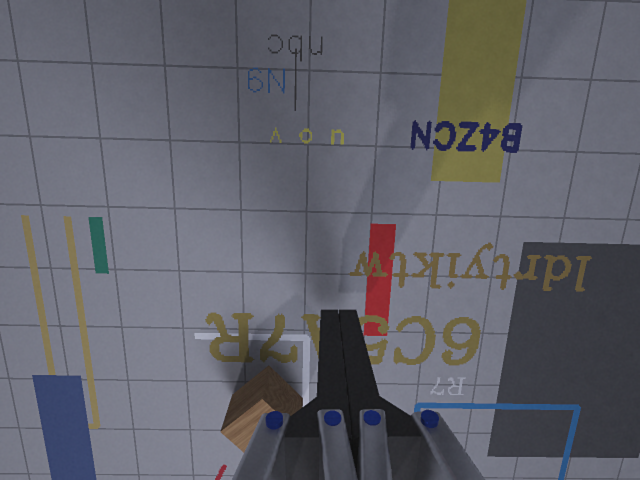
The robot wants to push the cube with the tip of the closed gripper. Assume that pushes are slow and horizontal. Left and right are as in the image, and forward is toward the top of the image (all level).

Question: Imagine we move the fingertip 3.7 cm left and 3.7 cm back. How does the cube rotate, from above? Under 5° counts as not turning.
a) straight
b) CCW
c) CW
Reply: b

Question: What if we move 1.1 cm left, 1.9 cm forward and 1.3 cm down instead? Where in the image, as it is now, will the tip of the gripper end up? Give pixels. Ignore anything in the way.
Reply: (311, 276)

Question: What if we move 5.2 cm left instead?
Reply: (210, 332)

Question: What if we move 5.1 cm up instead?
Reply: (349, 421)
